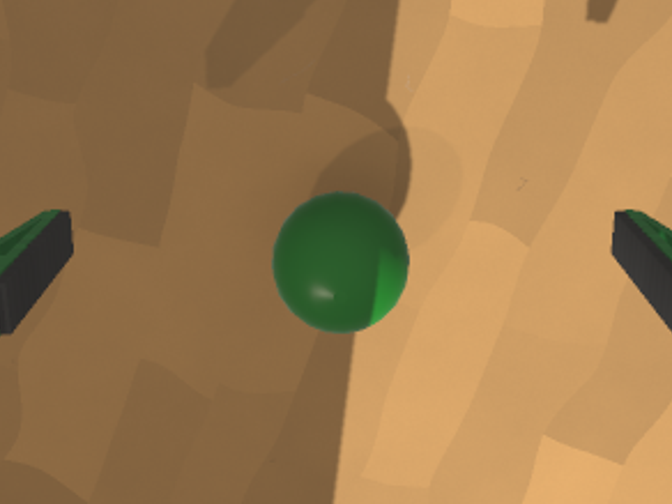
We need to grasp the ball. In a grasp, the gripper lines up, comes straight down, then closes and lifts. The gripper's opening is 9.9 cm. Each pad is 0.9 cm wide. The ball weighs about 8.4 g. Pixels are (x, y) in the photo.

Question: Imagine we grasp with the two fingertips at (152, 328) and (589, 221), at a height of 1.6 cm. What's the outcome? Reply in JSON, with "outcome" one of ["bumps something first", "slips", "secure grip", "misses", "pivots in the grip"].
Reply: {"outcome": "secure grip"}
